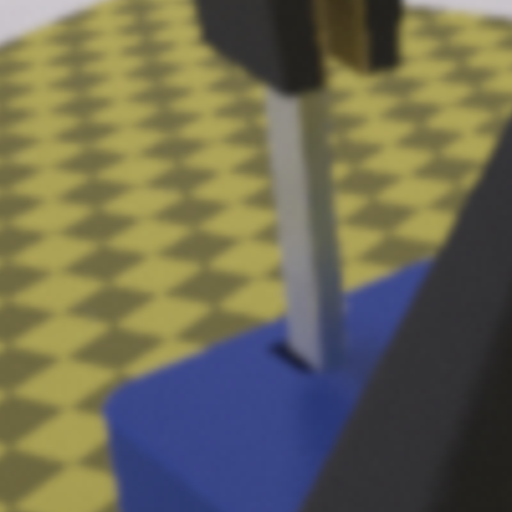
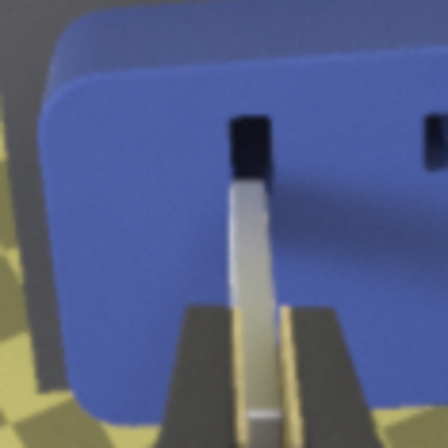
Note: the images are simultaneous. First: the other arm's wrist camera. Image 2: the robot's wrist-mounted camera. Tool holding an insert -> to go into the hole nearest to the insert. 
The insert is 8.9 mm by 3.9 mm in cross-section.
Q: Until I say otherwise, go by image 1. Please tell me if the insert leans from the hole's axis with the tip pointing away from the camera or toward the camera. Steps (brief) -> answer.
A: If it were straight, the insert would be seen about 61° from end-on
It's seen about 59° from end-on
Its back end leans 61 - 59 = 2° toward the camera, so its tip points away from the camera
Answer: Away
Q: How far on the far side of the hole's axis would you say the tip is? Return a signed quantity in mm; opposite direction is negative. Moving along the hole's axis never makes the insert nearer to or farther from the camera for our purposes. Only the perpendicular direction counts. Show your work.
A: Image 1: tip at (319, 356), hole at (302, 354)
Image 2: tip at (246, 215), hole at (252, 156)
Let g be the gap along the axis, d the offset away from image 1's camera, and s the offset to the right in image 1
s ≈ 2.1 mm
In image 1 it looks -0.5 mm out along the axis: 0.88 g + 0.48 d = -0.5
In image 2 it looks 6.7 mm out along the axis: 0.34 g - 0.81 d + 0.48 s = 6.7
Solving: g = 2.7 mm, d = -5.9 mm
Answer: -5.9
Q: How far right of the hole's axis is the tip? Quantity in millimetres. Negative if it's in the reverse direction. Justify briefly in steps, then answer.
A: Tip at (319, 356), hole at (302, 354)
Gap along the axis ≈ 2.7 mm
Pushed straight in, it lands at (322, 375)
Its miss has a component of 17.1 px right
Scale that way ≈ 8.15 px/mm
Offset = 17.1 / 8.15 = 2.1 mm
Answer: 2.1
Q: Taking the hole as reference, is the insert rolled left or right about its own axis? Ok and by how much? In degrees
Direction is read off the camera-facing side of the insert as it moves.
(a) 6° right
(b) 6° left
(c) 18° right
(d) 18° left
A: b
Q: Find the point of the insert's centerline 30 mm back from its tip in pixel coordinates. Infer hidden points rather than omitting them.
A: (299, 135)
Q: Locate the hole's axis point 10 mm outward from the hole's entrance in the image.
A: (294, 284)
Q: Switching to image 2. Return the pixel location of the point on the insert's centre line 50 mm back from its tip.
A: (260, 431)
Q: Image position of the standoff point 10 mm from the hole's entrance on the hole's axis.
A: (254, 187)
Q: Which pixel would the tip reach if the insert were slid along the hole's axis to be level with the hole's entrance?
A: (246, 207)
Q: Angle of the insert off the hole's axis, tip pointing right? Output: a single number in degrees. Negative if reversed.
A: 0
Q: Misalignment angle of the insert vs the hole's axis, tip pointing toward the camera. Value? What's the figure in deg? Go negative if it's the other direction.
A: 2
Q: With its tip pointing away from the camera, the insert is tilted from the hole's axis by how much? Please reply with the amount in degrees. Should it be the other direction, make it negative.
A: -2
